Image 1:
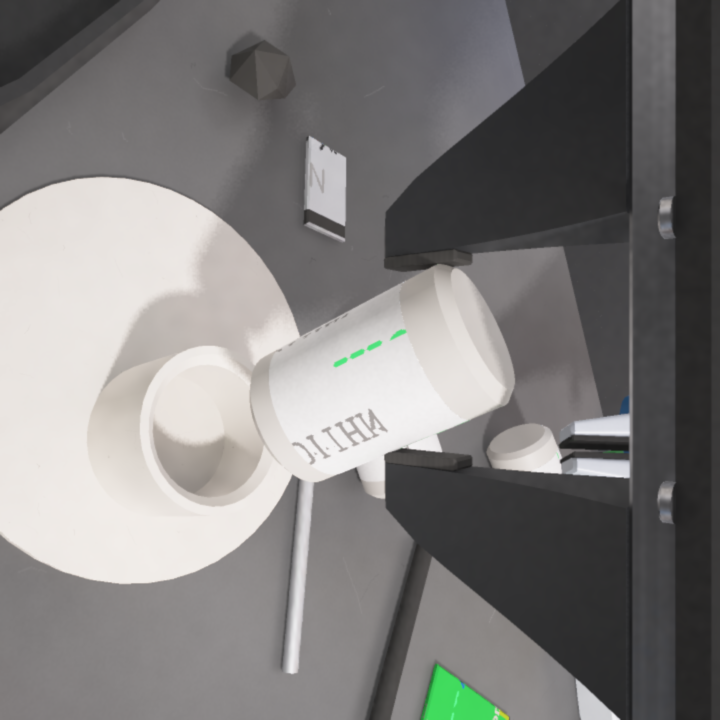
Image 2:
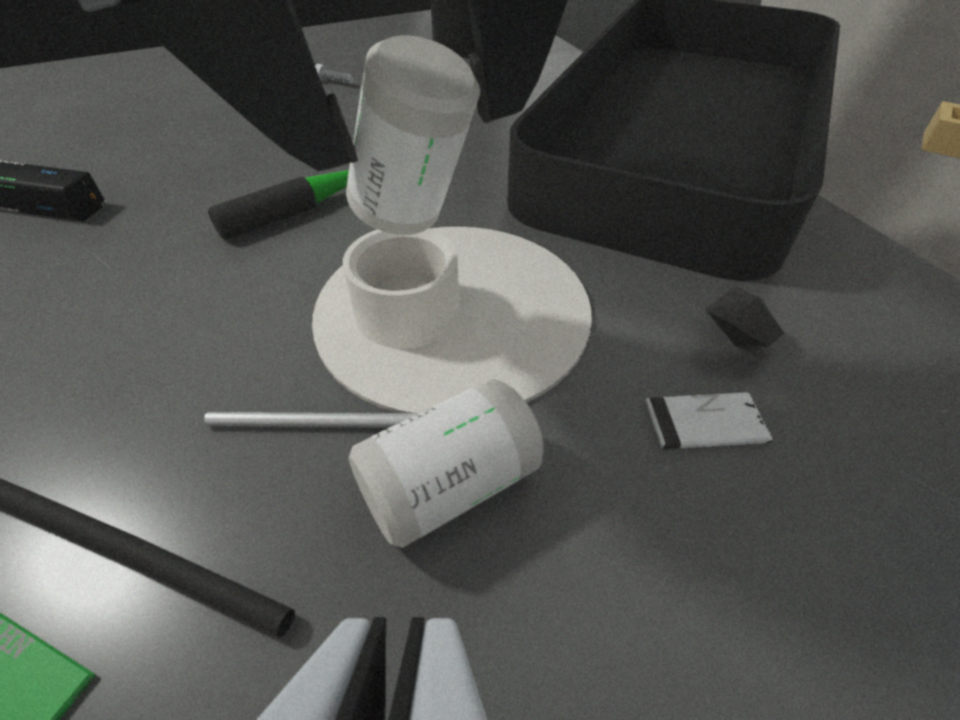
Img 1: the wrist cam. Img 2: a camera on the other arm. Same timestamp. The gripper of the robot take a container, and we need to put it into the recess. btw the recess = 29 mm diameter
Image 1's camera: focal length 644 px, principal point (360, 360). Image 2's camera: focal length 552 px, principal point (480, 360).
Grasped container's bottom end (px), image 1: (288, 420)
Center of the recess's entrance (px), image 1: (218, 428)
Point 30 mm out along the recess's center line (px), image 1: (312, 413)
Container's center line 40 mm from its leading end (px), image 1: (467, 335)
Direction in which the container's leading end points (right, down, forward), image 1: [-0.82, 0.40, 0.40]
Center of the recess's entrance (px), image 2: (400, 257)
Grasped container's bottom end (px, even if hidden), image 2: (392, 204)
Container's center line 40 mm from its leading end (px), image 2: (423, 79)
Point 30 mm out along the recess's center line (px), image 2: (389, 170)
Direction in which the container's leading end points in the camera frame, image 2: [-0.31, 0.51, 0.81]
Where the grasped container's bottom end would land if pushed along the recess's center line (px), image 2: (400, 261)
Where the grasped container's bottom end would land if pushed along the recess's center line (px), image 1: (226, 430)
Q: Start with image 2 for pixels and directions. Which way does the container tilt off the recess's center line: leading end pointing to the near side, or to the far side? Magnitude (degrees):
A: Far side, 13.7°
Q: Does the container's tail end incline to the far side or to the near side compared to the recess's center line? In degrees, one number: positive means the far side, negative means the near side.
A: -13.7
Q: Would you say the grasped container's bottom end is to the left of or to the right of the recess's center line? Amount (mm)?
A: 0 mm
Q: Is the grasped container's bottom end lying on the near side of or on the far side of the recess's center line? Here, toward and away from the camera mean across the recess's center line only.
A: Near side
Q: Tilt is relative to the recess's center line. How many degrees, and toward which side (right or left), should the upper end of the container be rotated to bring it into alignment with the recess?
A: 15.7° to the left
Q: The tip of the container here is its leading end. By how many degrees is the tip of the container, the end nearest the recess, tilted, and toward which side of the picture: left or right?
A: 15.7° to the left
